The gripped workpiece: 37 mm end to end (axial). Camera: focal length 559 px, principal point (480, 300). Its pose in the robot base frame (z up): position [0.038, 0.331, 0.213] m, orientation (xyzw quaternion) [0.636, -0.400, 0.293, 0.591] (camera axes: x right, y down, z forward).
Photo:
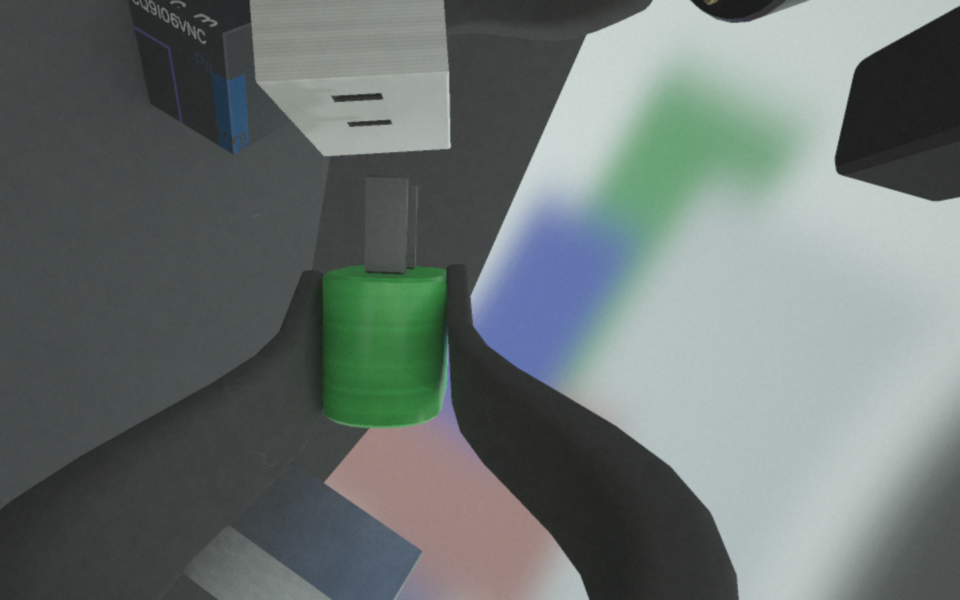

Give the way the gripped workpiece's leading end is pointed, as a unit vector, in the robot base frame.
[0.88, 0.09, -0.47]

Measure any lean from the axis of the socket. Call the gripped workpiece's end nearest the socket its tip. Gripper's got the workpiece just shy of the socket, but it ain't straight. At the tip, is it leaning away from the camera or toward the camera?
Toward

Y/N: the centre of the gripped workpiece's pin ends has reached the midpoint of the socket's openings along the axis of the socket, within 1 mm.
No
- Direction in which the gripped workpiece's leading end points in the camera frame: [0.04, -0.99, -0.12]

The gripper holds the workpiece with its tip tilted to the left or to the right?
The tip is tilted to the right.

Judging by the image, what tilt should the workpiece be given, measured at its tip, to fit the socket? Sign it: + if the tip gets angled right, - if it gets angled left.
-5°

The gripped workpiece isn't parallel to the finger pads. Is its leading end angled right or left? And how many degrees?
4° right
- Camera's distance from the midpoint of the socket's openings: 10.0 cm
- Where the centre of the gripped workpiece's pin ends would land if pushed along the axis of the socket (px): (388, 107)
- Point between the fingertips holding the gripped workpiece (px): (390, 302)
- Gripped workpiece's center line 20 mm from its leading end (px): (391, 300)

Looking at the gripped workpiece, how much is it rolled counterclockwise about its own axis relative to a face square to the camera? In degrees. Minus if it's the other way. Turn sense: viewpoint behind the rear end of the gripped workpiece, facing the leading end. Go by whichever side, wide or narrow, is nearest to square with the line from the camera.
9
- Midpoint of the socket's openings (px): (364, 111)

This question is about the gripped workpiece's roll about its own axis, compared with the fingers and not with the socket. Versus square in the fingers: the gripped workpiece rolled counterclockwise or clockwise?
Counterclockwise

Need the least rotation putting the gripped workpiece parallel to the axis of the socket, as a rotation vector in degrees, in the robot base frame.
[-3, 7, -4]
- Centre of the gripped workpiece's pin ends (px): (393, 179)
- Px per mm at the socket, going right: 6.1

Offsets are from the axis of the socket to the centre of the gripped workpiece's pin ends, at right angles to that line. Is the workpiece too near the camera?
Yes
